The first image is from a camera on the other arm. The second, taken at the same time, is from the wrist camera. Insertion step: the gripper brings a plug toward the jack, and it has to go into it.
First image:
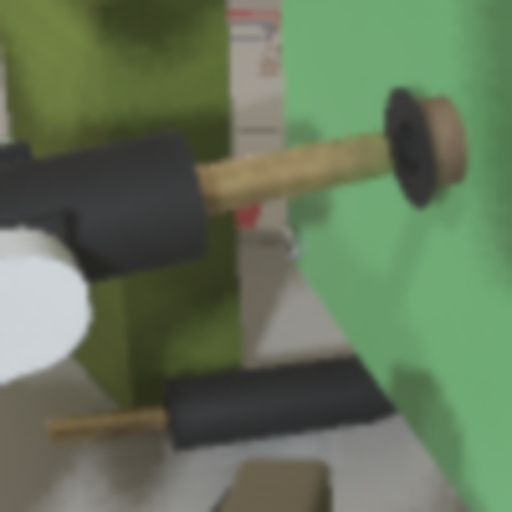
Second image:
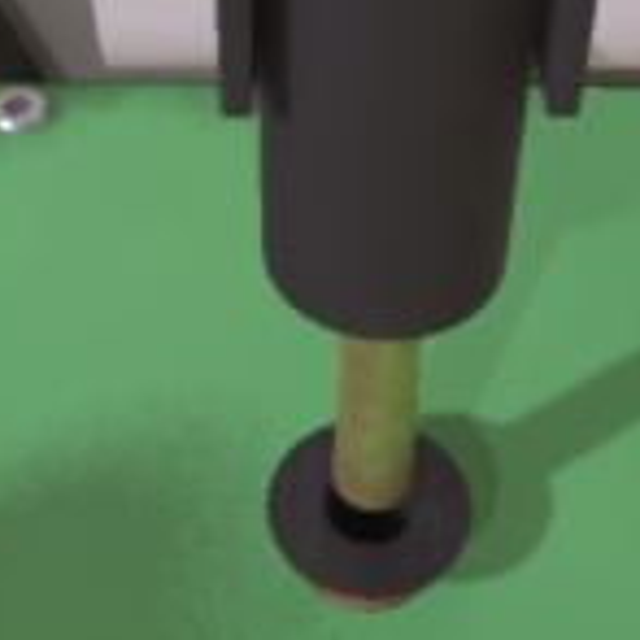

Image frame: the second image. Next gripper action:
It's lined up and straight, so push it straight in.
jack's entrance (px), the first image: [409, 147]
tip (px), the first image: [387, 152]
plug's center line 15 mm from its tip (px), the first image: [221, 187]
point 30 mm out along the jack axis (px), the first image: [68, 219]
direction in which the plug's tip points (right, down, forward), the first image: [0.88, -0.20, 0.42]
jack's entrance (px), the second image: [369, 504]
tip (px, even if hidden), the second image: [372, 482]
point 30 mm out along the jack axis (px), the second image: [396, 72]
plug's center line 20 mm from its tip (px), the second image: [386, 212]
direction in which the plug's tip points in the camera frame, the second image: [-0.01, 0.77, 0.64]
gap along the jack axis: 0.20 cm
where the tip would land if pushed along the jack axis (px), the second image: [370, 503]
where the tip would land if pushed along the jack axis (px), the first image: [408, 147]
